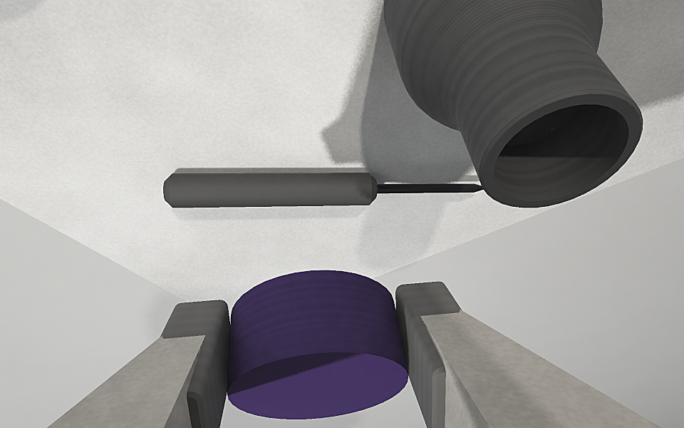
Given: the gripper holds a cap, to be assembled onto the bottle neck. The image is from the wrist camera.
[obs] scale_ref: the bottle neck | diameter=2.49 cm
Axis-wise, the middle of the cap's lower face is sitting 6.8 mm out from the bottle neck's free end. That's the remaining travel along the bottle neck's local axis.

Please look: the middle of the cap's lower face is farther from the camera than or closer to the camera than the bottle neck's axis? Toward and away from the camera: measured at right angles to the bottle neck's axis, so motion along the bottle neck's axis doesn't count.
Farther
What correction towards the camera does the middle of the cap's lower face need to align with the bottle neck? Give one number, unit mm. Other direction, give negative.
17.5
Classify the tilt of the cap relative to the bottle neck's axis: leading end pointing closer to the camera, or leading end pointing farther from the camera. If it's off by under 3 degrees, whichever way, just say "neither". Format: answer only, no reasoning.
neither
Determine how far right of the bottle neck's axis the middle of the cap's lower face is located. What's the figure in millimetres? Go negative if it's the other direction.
-46.5
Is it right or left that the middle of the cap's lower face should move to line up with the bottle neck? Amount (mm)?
46.5 mm right
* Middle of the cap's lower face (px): (313, 313)
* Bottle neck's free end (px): (559, 157)
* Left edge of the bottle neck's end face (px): (483, 177)
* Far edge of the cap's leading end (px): (336, 344)
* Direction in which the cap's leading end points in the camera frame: [-0.11, -0.77, 0.63]
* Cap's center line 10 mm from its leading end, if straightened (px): (317, 365)
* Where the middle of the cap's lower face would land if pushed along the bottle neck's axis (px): (311, 282)
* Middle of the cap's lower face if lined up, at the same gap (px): (577, 190)
